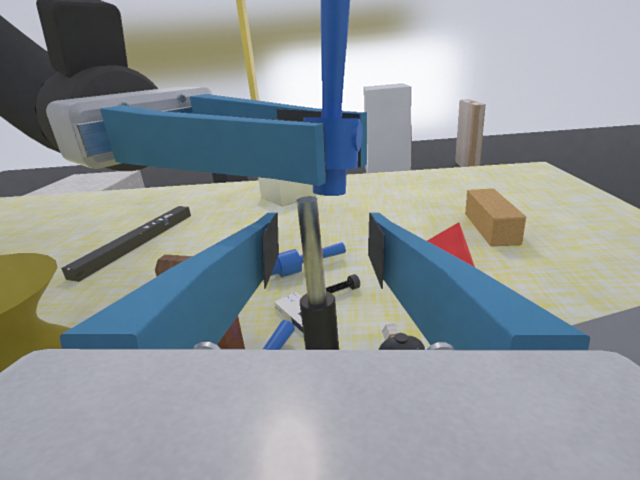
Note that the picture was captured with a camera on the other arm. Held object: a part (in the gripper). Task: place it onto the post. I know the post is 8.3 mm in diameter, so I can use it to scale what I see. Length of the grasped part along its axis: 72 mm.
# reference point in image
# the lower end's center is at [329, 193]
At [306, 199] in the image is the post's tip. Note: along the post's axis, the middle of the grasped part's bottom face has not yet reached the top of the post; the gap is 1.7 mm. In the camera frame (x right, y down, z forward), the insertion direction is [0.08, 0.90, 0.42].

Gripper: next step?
Tilt the part's upper end 6° to the left and 7° nearer to the camera, pivoting on its lower end. Move the part 9 mm to the left. Then push it straight on.
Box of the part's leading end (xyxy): [312, 190, 345, 196]
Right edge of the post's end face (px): [317, 198]
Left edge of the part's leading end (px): [312, 192]
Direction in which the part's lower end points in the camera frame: [-0.02, 0.95, 0.30]
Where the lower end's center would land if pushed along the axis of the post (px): [329, 197]
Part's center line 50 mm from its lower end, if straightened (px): [318, 49]
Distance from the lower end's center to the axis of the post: 9 mm
